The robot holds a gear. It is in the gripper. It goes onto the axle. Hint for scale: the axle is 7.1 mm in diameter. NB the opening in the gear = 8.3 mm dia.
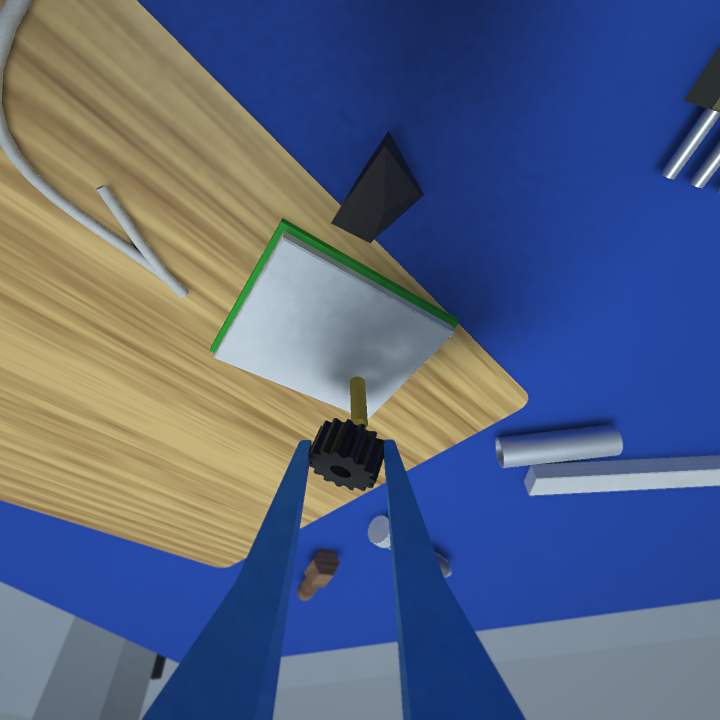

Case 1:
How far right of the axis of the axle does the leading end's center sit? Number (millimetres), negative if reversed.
-2.9
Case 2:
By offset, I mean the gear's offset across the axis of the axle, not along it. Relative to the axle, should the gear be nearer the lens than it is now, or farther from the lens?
Farther
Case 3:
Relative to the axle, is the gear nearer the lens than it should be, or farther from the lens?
Nearer
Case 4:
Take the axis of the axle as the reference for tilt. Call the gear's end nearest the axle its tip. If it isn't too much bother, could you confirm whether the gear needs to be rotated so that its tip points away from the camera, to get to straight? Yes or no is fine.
Yes
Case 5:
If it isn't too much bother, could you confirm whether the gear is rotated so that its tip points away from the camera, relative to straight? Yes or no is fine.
No
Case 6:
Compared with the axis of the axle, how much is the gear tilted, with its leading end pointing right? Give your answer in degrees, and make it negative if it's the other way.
21
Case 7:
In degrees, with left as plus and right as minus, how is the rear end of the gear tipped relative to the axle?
+21°
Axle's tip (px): (359, 424)
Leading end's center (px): (352, 439)
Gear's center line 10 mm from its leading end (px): (344, 462)
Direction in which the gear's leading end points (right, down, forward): [0.30, -0.70, 0.65]
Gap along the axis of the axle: 12.2 mm
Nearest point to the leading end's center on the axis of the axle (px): (360, 448)
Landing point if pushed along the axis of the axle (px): (352, 415)
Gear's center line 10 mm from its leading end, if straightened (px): (353, 461)
